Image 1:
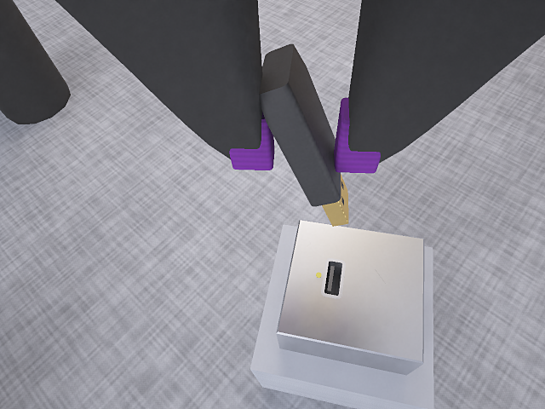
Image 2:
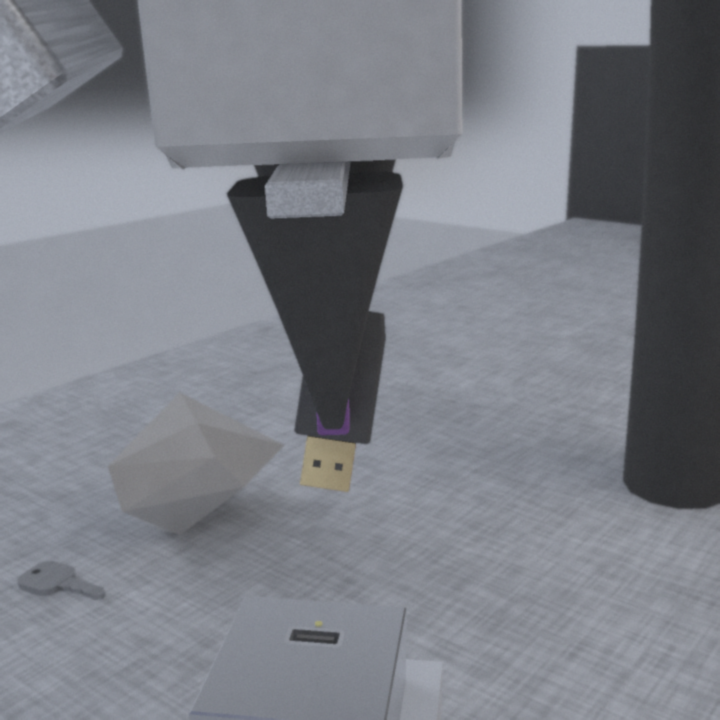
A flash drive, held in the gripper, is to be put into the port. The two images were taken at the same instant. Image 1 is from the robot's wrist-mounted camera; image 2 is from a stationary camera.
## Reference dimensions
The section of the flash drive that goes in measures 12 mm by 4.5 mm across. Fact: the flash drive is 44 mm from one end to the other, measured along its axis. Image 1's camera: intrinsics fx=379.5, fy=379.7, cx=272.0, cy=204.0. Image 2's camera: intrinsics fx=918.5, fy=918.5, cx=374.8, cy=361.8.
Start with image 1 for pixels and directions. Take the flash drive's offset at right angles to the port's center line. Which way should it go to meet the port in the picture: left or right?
Right
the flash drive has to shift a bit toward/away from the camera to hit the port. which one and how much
toward, 3.2 mm
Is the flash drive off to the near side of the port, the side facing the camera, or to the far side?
far
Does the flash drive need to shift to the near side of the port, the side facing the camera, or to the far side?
near
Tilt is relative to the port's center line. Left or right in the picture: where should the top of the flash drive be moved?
Right
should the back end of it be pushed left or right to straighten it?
right
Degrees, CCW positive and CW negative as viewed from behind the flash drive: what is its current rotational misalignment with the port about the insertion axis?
8°
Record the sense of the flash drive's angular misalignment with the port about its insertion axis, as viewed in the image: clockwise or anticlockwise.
anticlockwise
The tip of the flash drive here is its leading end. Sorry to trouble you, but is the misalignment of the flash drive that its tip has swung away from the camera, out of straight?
No
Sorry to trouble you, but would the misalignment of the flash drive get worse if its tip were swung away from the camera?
No
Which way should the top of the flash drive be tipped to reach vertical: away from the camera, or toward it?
toward
